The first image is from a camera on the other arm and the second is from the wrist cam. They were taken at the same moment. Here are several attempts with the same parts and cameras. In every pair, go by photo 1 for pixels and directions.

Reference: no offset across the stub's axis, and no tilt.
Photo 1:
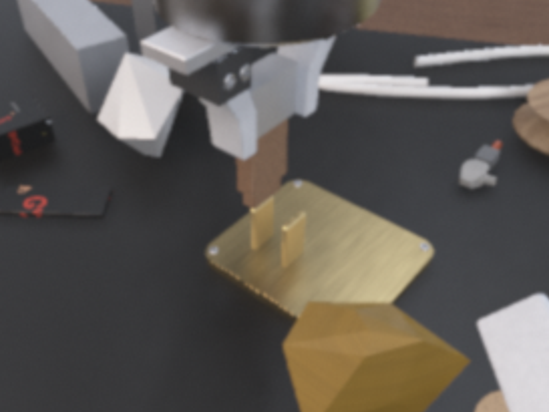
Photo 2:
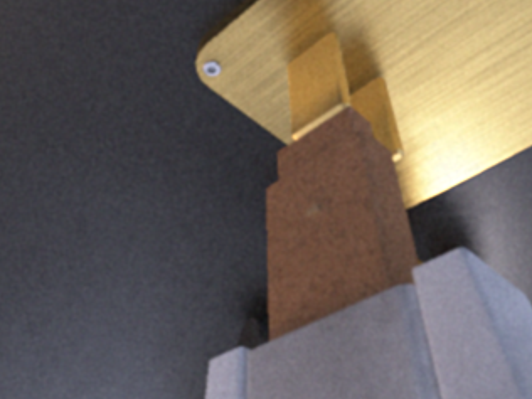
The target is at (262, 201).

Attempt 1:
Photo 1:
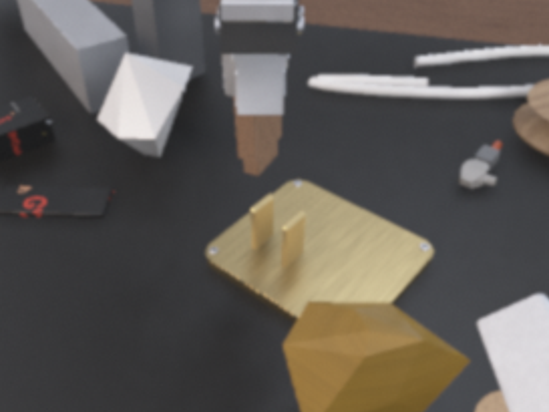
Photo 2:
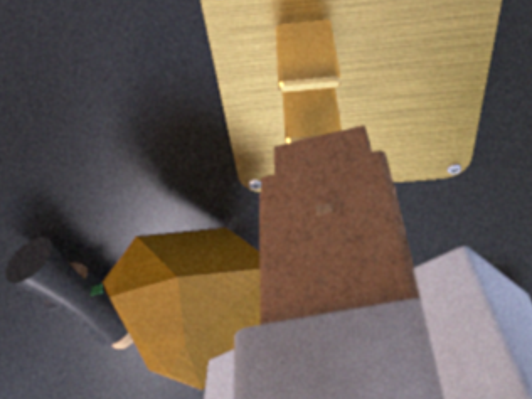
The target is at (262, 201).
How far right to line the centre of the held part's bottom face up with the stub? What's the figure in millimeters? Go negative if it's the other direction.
0.3
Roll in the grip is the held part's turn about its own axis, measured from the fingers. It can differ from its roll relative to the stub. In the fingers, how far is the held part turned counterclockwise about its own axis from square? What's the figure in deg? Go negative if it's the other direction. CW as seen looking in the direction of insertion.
-26
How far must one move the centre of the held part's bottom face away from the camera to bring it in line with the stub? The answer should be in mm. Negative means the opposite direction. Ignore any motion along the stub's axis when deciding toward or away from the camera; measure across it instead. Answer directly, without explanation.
-1.8
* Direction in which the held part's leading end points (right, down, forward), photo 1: [0.08, 0.78, 0.62]

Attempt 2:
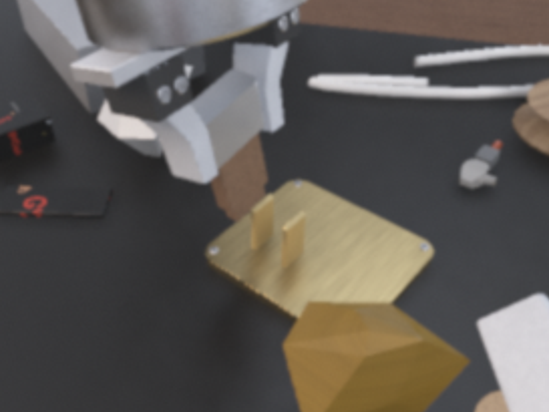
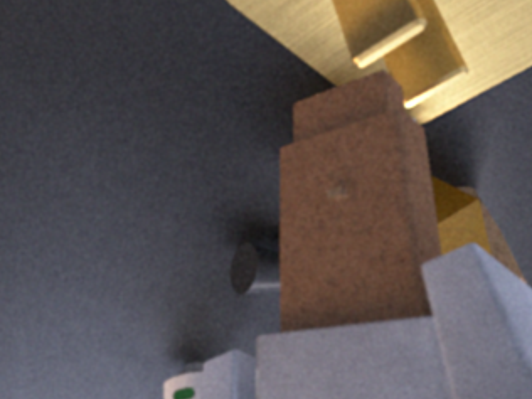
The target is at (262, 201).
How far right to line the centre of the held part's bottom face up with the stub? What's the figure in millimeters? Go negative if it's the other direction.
7.4
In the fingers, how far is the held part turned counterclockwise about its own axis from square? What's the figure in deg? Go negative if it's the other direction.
-4
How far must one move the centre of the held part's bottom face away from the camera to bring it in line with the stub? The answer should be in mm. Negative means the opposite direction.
8.0
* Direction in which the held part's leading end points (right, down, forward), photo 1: [0.19, 0.65, 0.74]

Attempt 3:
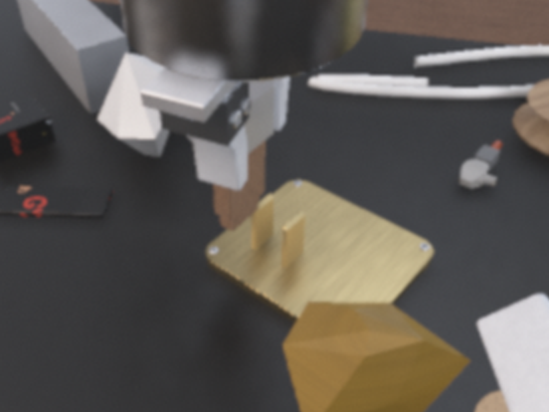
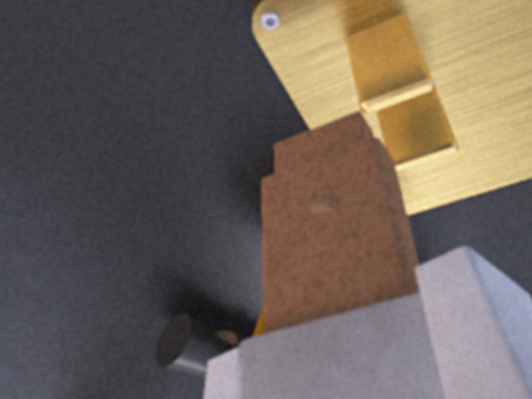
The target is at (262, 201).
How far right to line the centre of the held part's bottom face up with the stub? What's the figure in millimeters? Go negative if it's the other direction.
10.5
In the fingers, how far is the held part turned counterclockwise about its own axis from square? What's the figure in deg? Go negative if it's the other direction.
-14
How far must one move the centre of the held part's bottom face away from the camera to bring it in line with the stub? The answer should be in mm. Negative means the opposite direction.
13.0
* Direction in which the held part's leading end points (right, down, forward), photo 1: [0.03, 0.73, 0.68]

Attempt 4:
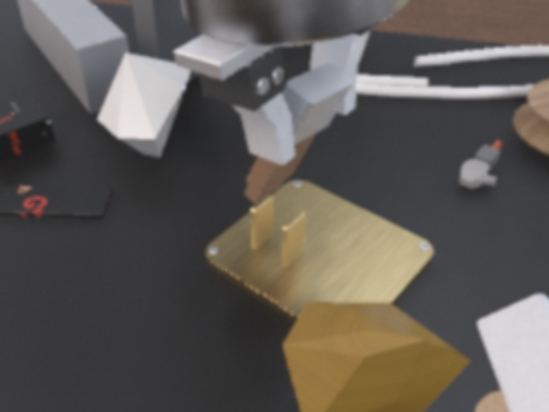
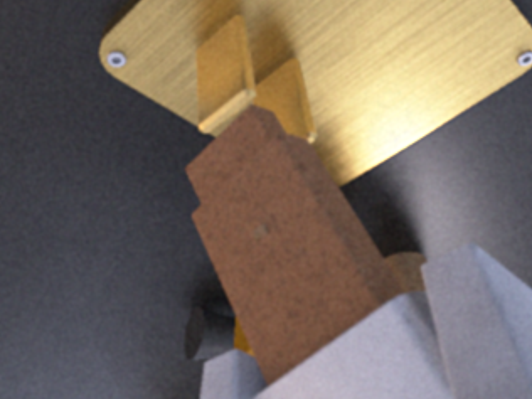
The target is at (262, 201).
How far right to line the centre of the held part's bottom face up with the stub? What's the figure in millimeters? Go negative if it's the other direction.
0.0
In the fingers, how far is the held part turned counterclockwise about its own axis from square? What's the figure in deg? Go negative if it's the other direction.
-2
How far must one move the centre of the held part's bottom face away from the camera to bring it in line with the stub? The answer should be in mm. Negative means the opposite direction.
0.1
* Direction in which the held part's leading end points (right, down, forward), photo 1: [-0.31, 0.64, 0.70]

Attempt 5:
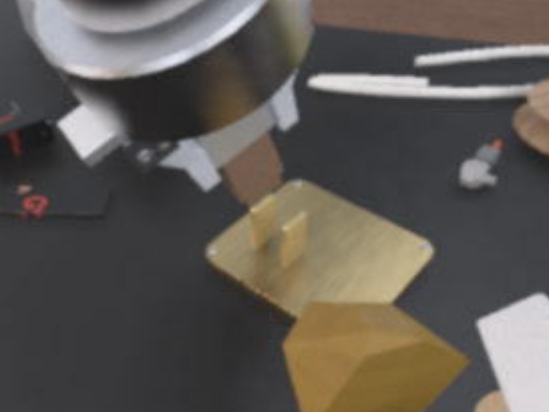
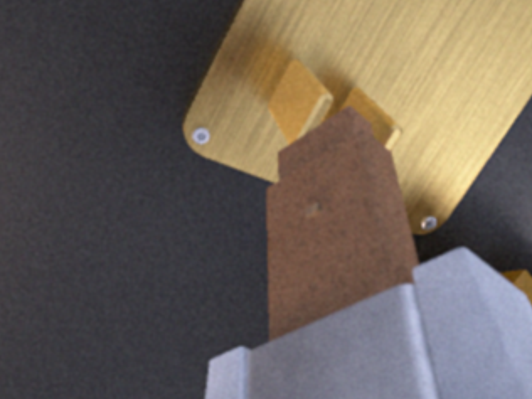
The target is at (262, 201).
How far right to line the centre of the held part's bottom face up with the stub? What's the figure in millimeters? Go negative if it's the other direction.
-0.1
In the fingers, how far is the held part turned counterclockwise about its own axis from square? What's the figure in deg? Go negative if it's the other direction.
0
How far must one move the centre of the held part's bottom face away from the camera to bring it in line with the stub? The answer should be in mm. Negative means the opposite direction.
-0.2
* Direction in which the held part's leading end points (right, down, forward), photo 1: [0.31, 0.51, 0.80]
